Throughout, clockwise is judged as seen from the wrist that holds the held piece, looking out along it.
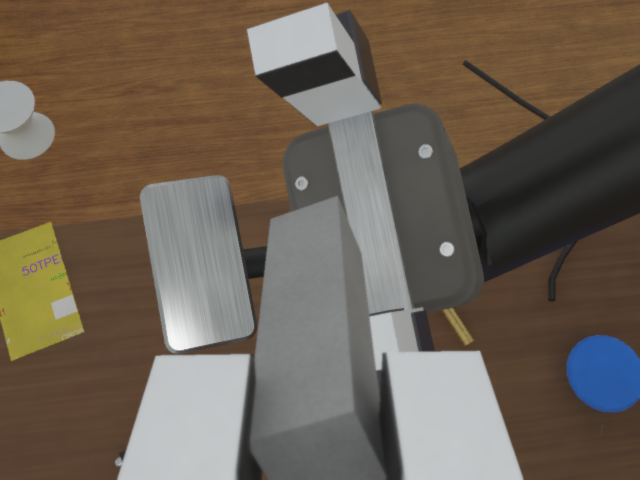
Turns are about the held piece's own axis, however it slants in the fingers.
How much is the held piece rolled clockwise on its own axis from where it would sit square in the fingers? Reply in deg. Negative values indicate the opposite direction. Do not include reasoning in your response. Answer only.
-20

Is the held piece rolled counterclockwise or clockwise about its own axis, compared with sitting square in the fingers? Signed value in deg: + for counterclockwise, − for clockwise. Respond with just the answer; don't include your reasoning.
20

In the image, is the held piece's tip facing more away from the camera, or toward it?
away
